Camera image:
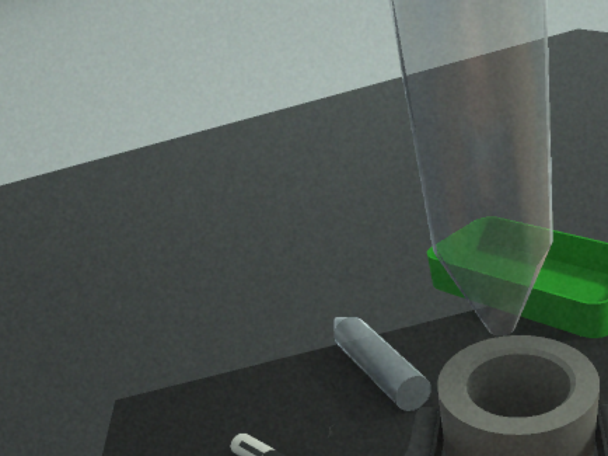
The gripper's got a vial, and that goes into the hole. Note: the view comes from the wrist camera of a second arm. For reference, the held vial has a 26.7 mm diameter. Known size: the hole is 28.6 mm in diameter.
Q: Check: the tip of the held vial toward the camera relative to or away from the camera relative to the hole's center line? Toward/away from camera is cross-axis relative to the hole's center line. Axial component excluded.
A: toward
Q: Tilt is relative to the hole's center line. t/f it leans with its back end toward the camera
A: true
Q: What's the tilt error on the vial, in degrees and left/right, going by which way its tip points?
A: 3° right
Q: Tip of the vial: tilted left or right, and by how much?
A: Right by 3°
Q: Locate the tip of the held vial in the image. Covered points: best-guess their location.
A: (501, 327)
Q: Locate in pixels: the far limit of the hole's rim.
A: (517, 350)
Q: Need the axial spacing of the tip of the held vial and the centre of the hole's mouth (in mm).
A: 18.9 mm
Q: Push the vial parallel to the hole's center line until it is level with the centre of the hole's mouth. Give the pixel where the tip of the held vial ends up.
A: (503, 387)
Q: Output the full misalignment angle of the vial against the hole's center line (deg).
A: 5 degrees
